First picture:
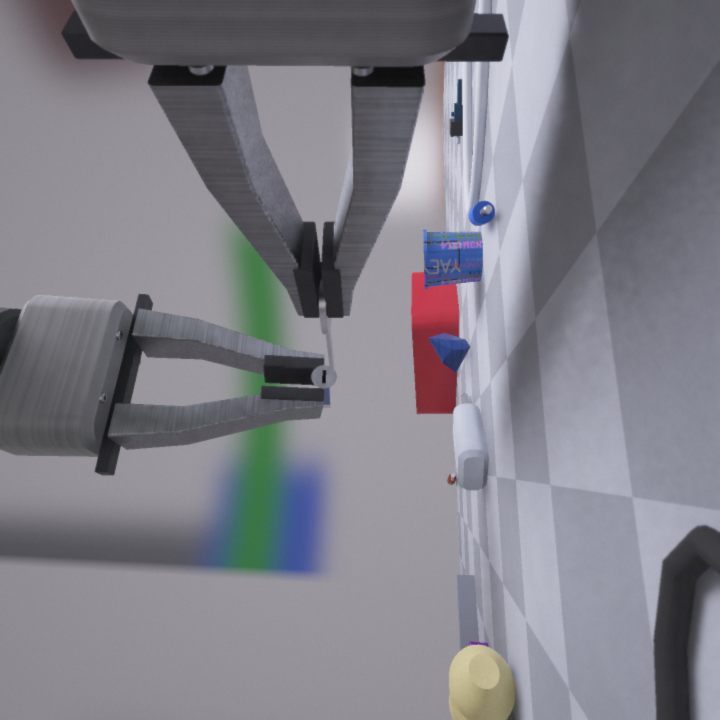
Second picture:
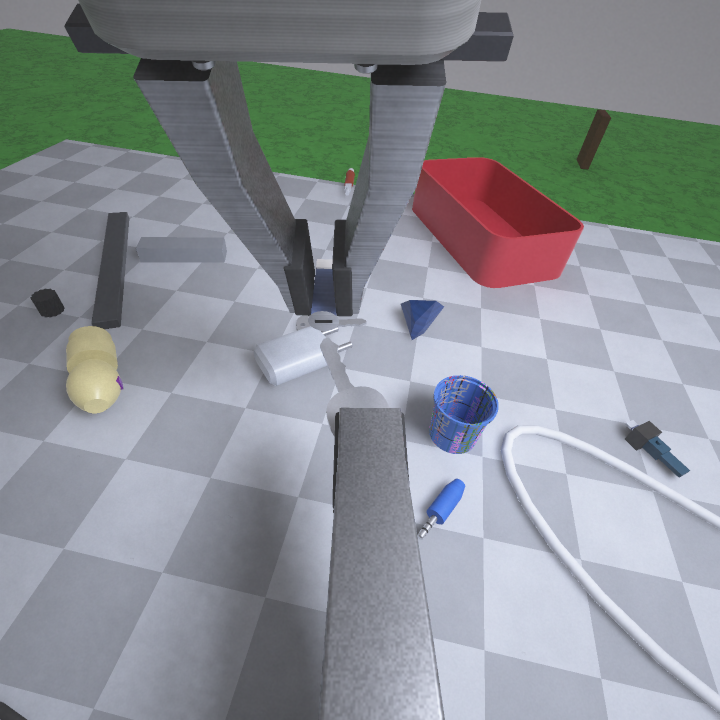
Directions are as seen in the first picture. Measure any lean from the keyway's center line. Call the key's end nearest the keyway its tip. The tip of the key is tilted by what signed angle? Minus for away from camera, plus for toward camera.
+22°
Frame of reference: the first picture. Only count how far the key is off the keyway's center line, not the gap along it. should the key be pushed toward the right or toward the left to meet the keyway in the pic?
toward the left
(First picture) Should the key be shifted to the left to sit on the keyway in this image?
Yes
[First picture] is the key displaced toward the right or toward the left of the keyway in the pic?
toward the right
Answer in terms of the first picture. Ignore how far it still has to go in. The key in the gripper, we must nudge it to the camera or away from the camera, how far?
To the camera, 0.7 mm.
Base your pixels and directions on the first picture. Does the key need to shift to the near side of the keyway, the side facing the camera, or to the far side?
near
